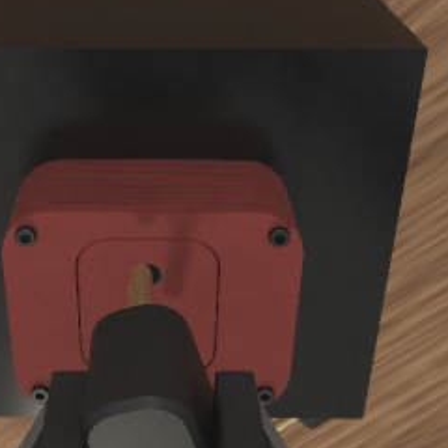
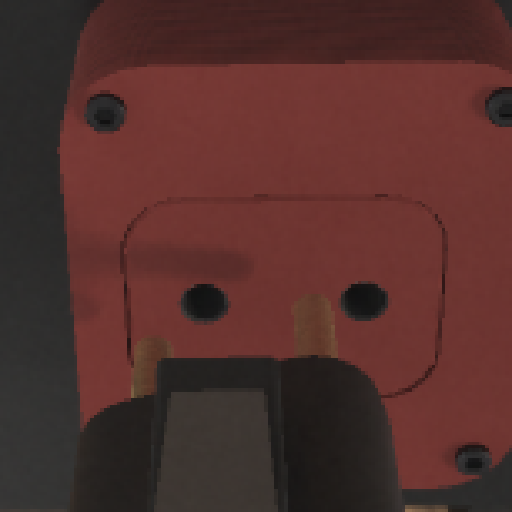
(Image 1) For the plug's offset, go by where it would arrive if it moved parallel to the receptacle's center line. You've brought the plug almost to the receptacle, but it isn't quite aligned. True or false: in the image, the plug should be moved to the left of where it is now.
True

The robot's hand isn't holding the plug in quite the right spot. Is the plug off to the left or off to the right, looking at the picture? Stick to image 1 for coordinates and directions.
It's off to the right.

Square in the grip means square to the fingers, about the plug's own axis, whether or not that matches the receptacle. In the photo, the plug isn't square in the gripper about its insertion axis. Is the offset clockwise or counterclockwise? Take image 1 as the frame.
Counterclockwise

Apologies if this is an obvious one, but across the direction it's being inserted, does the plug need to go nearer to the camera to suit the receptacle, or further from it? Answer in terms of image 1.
further

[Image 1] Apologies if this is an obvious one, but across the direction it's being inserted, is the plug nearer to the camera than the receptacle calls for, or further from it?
nearer

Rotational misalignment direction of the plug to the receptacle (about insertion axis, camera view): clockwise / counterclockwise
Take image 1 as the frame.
counterclockwise
